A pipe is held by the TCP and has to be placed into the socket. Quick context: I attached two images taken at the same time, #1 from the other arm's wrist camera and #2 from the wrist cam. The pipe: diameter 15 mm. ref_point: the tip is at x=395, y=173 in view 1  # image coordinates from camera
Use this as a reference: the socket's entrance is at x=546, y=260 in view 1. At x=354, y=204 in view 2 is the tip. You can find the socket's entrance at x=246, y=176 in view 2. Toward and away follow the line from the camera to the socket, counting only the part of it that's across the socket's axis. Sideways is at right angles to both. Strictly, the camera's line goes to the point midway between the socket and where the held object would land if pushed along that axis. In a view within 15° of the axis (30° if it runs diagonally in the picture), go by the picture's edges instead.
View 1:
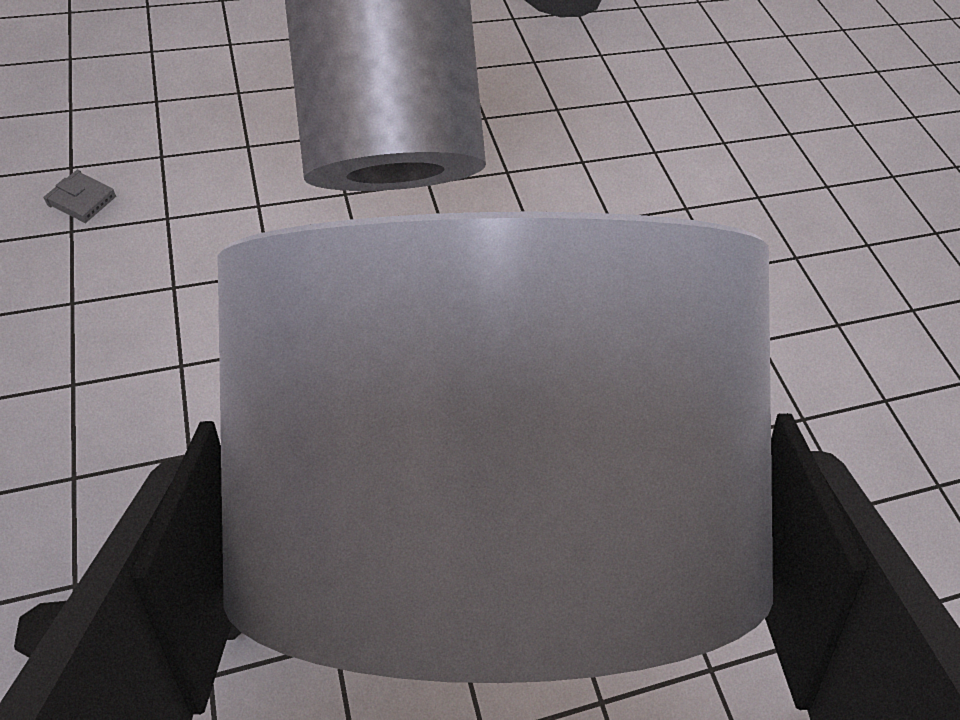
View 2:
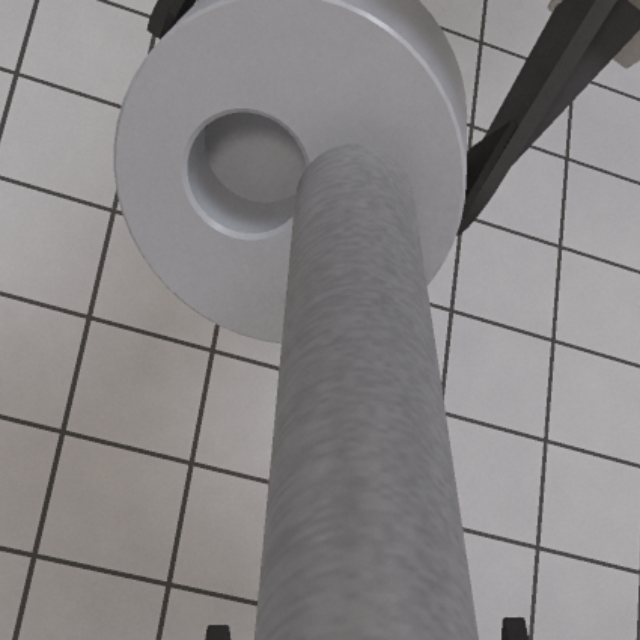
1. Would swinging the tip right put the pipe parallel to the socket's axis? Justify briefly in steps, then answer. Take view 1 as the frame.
Tip at x=395, y=173
10 mm back along its center line: x=383, y=51
If it were straight, that would be at x=394, y=52
The difference has a component of 9.9 px left
At about 12.11 px/mm, that's 9.9 / 12.11 = 0.8 mm
Its tail end leans asin(0.8 / 10) = 5° that way, so its tip points right
Final answer: no
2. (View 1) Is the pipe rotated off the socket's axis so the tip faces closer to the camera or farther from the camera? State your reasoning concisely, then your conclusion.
Tip at x=395, y=173
10 mm back along its center line: x=383, y=51
If it were straight, that would be at x=394, y=52
The difference has a component of 2.0 px closer to the camera
At about 4.89 px/mm, that's 2.0 / 4.89 = 0.4 mm
Its tail end leans asin(0.4 / 10) = 2° that way, so its tip points farther from the camera
Final answer: farther
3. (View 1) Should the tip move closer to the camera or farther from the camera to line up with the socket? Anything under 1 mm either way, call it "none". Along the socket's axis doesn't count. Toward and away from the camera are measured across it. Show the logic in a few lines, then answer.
View 1: tip at x=395, y=173, socket at x=546, y=260
View 2: tip at x=354, y=204, socket at x=246, y=176
Let g be the gap along the axis, d the offset away from view 1's camera, and s the offset to the right in view 1
s ≈ -13.0 mm
In view 1 it looks 7.5 mm out along the axis: 0.99 g - 0.12 d - 0.01 s = 7.5
In view 2 it looks -3.4 mm out along the axis: 0.35 g + 0.94 d - 0.06 s = -3.4
Solving: g = 6.6 mm, d = -6.9 mm
Final answer: farther
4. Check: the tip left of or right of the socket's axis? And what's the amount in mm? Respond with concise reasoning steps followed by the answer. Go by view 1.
Tip at x=395, y=173, socket at x=546, y=260
Gap along the axis ≈ 6.6 mm
Pushed straight in, it lands at x=397, y=252
Its miss has a component of 148.3 px left
Scale that way ≈ 11.43 px/mm
Offset = 148.3 / 11.43 = 13.0 mm
Final answer: left, 13.0 mm
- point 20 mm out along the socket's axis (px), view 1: x=542, y=42
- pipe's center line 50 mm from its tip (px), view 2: x=359, y=395
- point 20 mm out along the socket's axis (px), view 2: x=219, y=231
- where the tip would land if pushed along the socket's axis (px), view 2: x=358, y=186
